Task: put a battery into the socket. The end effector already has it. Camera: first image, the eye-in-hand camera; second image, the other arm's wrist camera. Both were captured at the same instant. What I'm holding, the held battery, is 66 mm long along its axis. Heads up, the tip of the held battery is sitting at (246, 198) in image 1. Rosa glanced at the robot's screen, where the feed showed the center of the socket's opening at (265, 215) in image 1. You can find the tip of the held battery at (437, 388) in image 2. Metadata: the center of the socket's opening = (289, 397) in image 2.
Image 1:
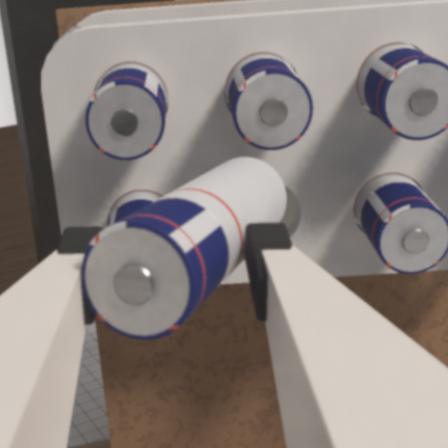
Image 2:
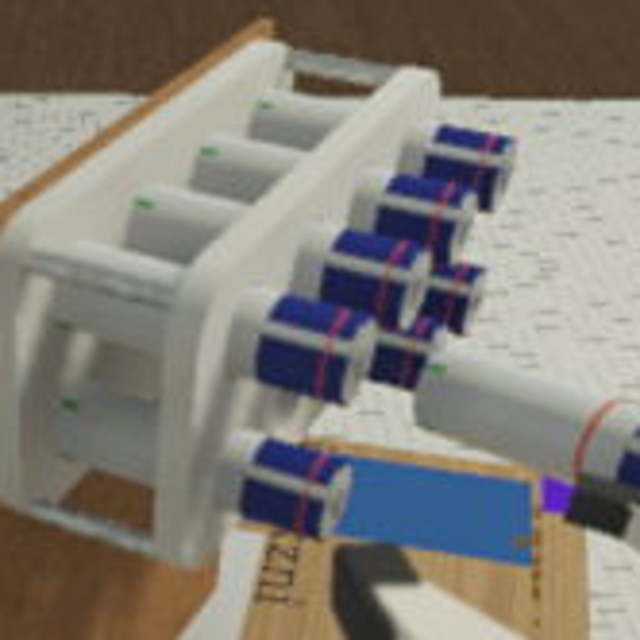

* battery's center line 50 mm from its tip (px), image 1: (170, 256)
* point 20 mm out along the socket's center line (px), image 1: (273, 242)
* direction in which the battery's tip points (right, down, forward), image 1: [0.33, -0.28, 0.90]
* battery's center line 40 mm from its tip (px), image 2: (609, 447)
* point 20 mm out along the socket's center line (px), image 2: (370, 420)
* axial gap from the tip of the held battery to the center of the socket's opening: 35 mm
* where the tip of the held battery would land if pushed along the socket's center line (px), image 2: (285, 346)
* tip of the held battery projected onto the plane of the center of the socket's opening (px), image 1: (235, 156)

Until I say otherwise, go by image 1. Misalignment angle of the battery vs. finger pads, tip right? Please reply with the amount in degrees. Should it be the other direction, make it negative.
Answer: 19.1

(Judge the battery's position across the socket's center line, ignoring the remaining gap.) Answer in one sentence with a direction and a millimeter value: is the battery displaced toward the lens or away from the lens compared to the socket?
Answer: It is displaced 18 mm toward the lens.

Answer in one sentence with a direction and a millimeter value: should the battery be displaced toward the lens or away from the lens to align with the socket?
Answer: It should be displaced 18 mm away from the lens.

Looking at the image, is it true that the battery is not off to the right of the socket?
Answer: Yes

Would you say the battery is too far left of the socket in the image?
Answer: Yes

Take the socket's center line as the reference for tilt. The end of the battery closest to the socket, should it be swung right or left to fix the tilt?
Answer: It should be swung left.

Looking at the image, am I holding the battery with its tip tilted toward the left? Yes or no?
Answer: No

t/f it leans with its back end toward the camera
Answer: true
